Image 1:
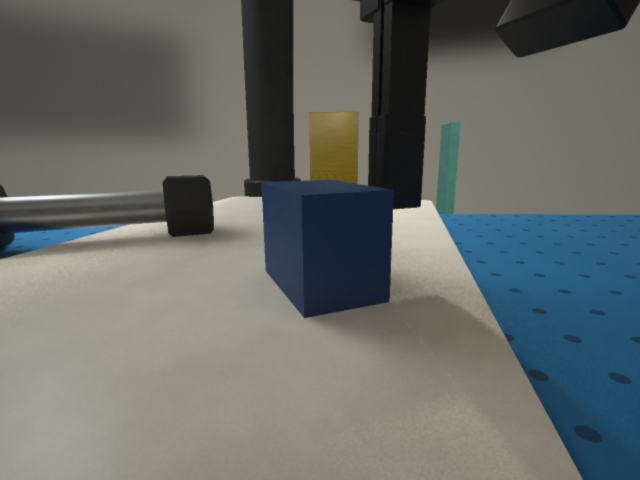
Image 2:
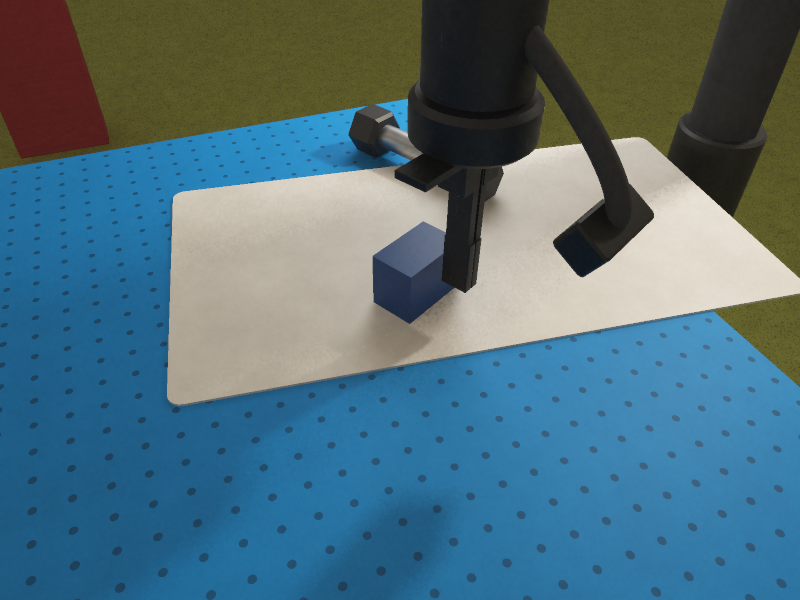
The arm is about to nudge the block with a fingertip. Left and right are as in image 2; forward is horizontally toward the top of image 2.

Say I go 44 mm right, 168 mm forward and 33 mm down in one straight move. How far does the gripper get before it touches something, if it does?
About 22 mm
